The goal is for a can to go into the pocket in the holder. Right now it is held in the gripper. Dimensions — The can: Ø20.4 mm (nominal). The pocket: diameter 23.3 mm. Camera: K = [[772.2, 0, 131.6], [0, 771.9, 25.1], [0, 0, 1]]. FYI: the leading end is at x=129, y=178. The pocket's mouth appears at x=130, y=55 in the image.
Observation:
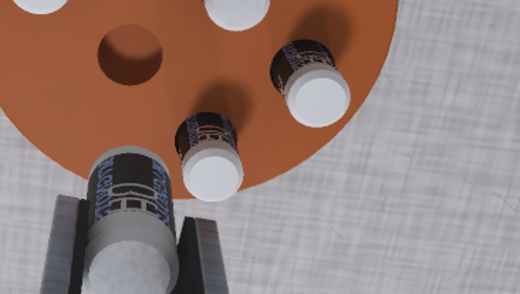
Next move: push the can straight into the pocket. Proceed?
Yes. It's lined up and straight, so push it straight in.
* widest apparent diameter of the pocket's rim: 65 px
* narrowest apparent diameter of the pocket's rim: 61 px
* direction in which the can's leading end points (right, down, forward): [0.00, -0.31, 0.95]
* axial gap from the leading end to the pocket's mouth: 86 mm
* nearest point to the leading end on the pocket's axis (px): x=130, y=175
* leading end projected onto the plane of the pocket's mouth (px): x=129, y=57
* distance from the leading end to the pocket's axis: 1 mm
